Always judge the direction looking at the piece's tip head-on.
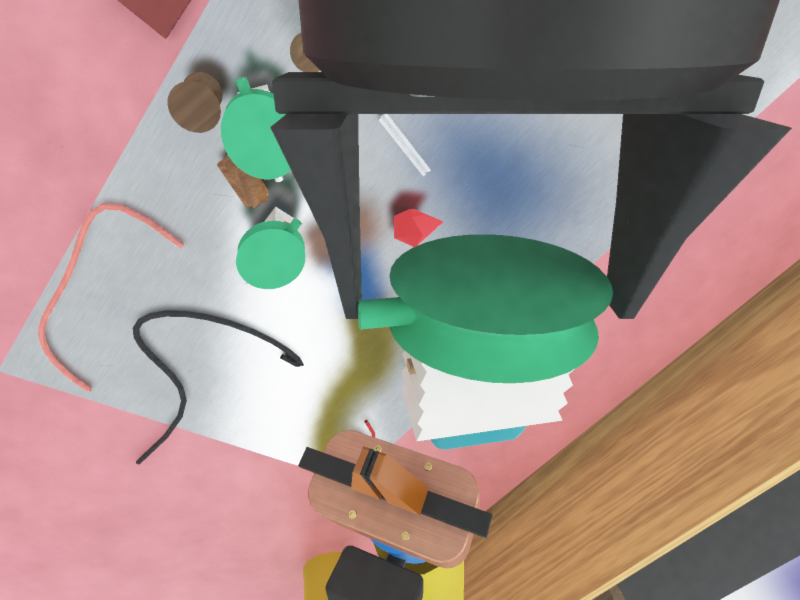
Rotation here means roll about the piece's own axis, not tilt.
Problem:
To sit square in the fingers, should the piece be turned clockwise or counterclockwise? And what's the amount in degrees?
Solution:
Counterclockwise, 12 degrees
